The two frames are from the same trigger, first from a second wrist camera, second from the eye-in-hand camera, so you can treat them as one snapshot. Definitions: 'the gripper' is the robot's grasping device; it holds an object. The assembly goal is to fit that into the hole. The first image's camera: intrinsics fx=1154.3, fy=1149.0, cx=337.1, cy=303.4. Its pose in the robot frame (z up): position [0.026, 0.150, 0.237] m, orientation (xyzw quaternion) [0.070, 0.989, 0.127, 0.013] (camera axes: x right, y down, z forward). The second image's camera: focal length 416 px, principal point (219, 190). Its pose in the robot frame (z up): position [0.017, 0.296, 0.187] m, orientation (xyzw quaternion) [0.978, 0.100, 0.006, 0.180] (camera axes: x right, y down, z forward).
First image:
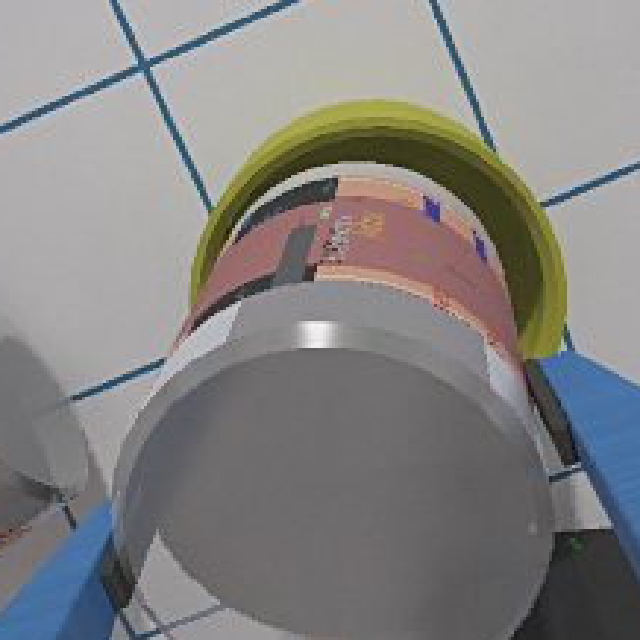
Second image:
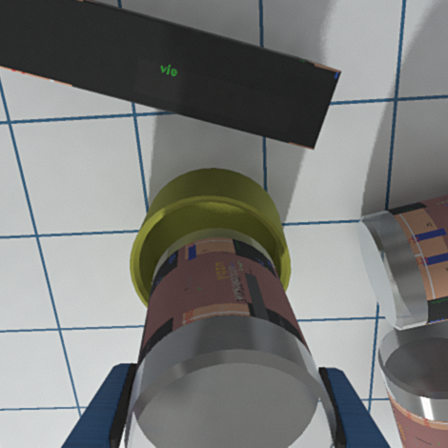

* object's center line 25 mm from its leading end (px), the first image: (352, 355)
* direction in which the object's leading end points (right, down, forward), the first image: [0.06, -0.35, 0.93]
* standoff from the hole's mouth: 0.5 cm

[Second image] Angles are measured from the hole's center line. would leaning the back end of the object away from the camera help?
yes

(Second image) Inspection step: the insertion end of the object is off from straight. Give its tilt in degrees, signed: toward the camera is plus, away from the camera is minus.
-5°
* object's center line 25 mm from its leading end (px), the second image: (218, 318)
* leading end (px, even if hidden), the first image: (359, 300)
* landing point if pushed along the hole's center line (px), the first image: (359, 293)
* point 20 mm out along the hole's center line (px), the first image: (380, 337)
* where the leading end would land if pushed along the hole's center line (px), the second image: (215, 277)
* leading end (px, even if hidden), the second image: (215, 283)

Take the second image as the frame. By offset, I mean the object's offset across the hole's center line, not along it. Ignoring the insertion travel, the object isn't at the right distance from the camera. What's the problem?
It's too far from the camera.

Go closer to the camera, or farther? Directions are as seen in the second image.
Closer.
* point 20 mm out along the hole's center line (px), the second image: (207, 299)
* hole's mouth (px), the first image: (377, 306)
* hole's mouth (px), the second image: (210, 270)

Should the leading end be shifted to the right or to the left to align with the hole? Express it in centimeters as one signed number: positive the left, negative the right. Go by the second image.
0.2

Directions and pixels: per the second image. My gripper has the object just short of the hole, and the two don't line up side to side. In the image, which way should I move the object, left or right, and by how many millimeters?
Left, 2 mm

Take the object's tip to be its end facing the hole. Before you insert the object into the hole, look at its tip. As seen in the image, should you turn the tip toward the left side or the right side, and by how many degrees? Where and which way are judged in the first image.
The left side, 3 degrees
